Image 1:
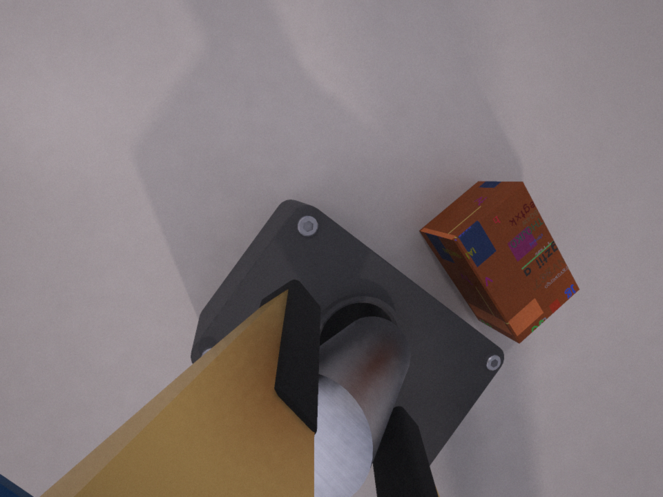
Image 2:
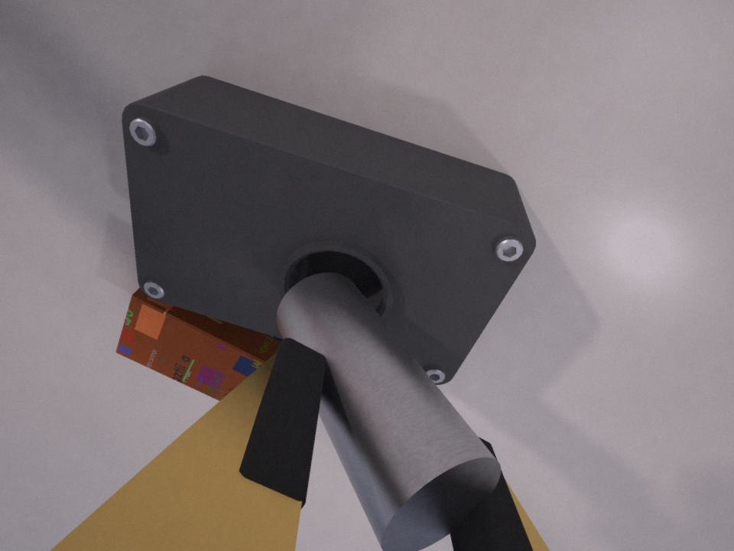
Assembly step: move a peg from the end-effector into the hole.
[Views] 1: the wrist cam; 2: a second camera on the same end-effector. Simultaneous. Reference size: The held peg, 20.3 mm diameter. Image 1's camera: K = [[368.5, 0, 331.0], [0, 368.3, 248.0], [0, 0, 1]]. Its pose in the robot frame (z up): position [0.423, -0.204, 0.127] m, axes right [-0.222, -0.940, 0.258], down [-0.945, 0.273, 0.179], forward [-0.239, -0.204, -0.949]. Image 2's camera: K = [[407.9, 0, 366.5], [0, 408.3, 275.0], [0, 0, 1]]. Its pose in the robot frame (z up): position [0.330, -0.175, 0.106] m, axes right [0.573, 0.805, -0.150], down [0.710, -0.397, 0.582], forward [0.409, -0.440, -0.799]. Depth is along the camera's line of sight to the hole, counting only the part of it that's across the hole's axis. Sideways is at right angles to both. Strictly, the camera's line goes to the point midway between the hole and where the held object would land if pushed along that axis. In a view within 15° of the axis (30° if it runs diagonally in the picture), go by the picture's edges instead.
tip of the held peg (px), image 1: [373, 352]
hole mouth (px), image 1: [359, 342]
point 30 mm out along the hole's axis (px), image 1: [404, 400]
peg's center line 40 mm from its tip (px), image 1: [328, 411]
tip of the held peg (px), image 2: [319, 310]
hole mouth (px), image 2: [335, 294]
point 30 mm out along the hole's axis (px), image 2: [300, 395]
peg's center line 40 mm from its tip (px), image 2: [408, 451]
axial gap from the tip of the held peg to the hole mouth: 6.0 mm
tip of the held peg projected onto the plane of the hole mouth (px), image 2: [325, 294]
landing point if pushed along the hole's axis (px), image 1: [366, 343]
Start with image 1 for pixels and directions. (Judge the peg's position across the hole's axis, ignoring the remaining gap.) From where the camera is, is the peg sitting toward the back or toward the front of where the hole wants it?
back
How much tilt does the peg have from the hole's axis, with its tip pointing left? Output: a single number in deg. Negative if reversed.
-19.1
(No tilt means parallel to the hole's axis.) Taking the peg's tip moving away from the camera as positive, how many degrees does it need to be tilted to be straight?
-29.8°
